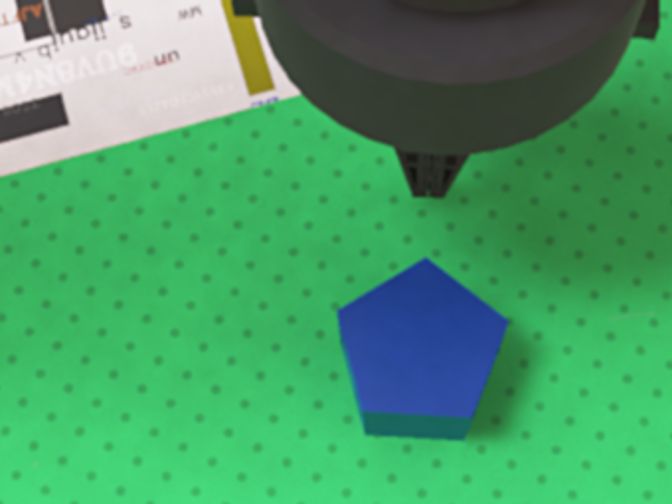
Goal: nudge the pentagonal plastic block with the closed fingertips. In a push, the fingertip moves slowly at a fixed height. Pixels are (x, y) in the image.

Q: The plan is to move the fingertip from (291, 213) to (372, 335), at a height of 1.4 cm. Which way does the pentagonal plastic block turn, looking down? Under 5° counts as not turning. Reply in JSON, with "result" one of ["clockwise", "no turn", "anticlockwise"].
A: {"result": "anticlockwise"}
